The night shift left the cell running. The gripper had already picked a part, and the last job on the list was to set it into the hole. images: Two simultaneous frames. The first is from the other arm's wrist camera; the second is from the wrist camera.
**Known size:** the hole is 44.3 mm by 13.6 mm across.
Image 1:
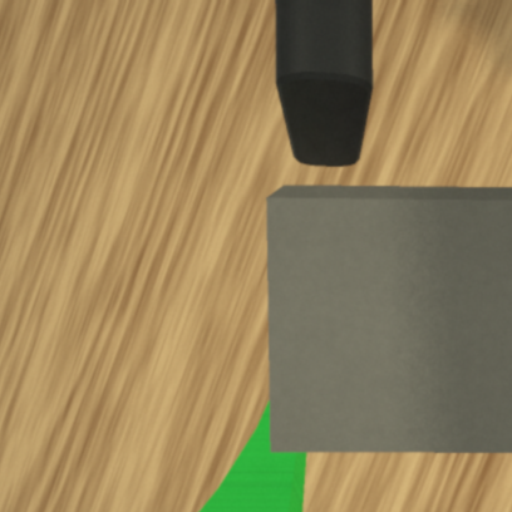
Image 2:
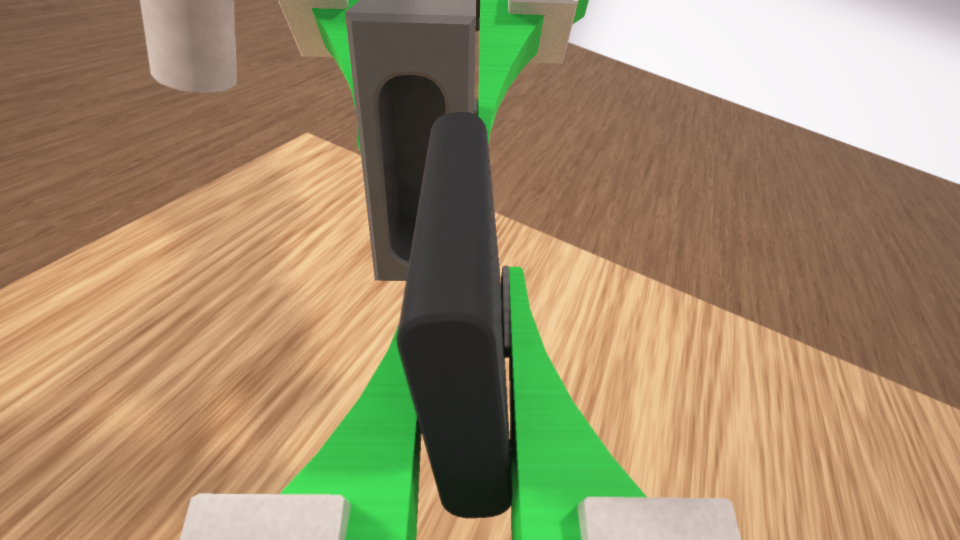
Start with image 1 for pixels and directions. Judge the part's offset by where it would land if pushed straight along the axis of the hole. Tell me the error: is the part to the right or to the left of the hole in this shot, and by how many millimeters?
To the left, 11.9 millimeters
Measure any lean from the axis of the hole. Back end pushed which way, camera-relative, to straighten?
Toward the camera.
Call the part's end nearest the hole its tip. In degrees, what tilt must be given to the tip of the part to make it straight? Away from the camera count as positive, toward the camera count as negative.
+3°
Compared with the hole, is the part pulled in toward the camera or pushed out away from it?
Pushed out
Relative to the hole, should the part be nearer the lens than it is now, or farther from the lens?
Nearer
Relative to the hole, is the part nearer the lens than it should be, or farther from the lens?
Farther
